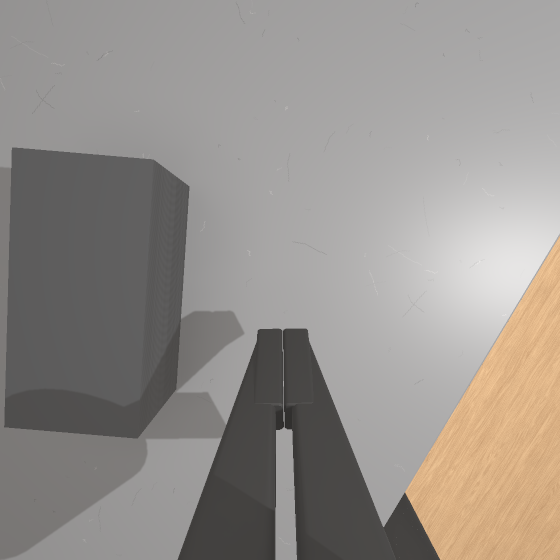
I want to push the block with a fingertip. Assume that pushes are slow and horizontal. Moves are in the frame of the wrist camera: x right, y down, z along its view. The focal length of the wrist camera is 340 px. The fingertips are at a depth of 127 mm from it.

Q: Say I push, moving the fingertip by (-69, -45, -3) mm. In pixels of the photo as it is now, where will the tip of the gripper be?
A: (94, 217)

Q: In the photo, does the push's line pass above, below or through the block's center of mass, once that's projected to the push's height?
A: Above it

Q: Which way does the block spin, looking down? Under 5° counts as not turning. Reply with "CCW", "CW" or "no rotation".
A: CCW

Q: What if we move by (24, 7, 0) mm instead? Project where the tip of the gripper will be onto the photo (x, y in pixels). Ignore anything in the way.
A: (346, 358)

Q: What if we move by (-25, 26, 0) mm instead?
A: (216, 411)

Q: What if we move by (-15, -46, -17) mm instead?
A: (237, 207)
